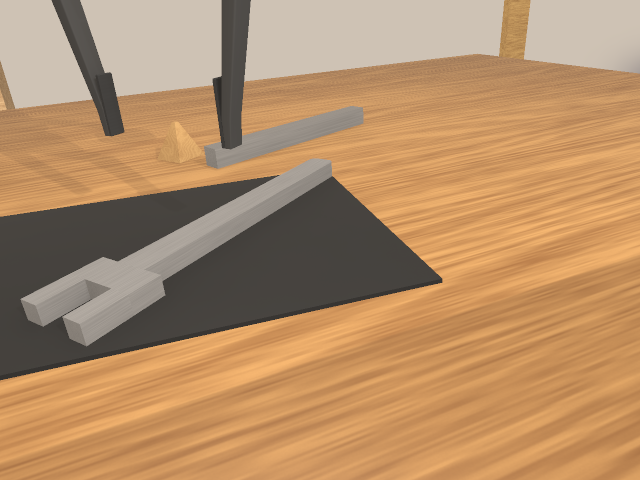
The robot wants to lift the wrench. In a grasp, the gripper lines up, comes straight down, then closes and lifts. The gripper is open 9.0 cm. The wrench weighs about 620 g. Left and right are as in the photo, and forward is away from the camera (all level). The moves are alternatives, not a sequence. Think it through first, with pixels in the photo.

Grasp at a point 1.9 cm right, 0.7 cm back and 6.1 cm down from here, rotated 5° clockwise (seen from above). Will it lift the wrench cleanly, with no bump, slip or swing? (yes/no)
Open fingertips: (166, 220) and (265, 247)
Their height above the table: 0.4 cm
Way in: clear.
The fingers overlap it by 0.9 cm from their tips.
Width at the pads: 2.1 cm
Once gripped, the pads press on it head-on.
Weight: about 620 g
Center of mass: (214, 228), 0.1 cm horizontally from the middle of where it's gripped
The pads can hold that.
Answer: yes

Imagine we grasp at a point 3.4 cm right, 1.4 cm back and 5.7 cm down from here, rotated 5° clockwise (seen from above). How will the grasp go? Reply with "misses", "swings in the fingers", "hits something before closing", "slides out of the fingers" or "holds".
Open fingertips: (183, 217) and (288, 244)
Their height above the table: 0.8 cm
Way in: clear.
The fingers overlap it by 0.5 cm from their tips.
Width at the pads: 2.1 cm
Once gripped, the pads press on it head-on.
Weight: about 620 g
Center of mass: (214, 228), 0.2 cm horizontally from the middle of where it's gripped
The pads can hold that.
Answer: holds

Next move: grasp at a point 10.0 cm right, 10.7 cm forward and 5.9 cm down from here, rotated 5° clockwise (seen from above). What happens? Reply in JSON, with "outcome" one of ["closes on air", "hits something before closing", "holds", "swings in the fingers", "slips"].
Open fingertips: (289, 161) and (378, 175)
Their height above the table: 0.6 cm
Way in: clear.
The fingers overlap it by 0.6 cm from their tips.
Width at the pads: 2.1 cm
Once gripped, the pads press on it head-on.
Weight: about 620 g
Center of mass: (214, 228), 13.8 cm horizontally from the middle of where it's gripped
That's more twist than the pads can resist.
Answer: {"outcome": "swings in the fingers"}

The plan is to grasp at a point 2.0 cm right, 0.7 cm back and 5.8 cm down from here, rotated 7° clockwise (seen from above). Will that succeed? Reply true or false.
Open fingertips: (168, 214) and (265, 242)
Their height above the table: 0.7 cm
Way in: clear.
The fingers overlap it by 0.5 cm from their tips.
Width at the pads: 2.1 cm
Once gripped, the pads press on it about 5° from head-on.
Weight: about 620 g
Center of mass: (214, 228), 0.1 cm horizontally from the middle of where it's gripped
The pads can hold that.
Answer: true

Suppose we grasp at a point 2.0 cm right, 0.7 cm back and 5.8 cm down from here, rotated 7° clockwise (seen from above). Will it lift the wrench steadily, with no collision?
Open fingertips: (169, 213) and (265, 242)
Their height above the table: 0.7 cm
Way in: clear.
The fingers overlap it by 0.5 cm from their tips.
Width at the pads: 2.2 cm
Once gripped, the pads press on it about 5° from head-on.
Weight: about 620 g
Center of mass: (214, 228), 0.1 cm horizontally from the middle of where it's gripped
The pads can hold that.
Answer: Yes.

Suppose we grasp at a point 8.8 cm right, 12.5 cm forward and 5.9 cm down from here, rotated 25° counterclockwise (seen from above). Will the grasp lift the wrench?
Open fingertips: (267, 165) and (368, 161)
Their height above the table: 0.6 cm
Way in: clear.
Between the pads: nothing. They close 0.2 cm to the side of it.
Answer: No

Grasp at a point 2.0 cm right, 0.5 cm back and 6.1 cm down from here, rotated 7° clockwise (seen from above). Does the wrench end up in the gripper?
Open fingertips: (170, 217) and (266, 245)
Their height above the table: 0.4 cm
Way in: clear.
The fingers overlap it by 0.8 cm from their tips.
Width at the pads: 2.1 cm
Once gripped, the pads press on it head-on.
Weight: about 620 g
Center of mass: (214, 228), 0.2 cm horizontally from the middle of where it's gripped
The pads can hold that.
Answer: Yes

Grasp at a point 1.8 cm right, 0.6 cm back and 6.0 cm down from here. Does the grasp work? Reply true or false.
Open fingertips: (160, 219) and (267, 240)
Their height above the table: 0.5 cm
Way in: clear.
The fingers overlap it by 0.7 cm from their tips.
Width at the pads: 2.1 cm
Once gripped, the pads press on it head-on.
Weight: about 620 g
Center of mass: (214, 228), 0.0 cm horizontally from the middle of where it's gripped
The pads can hold that.
Answer: true
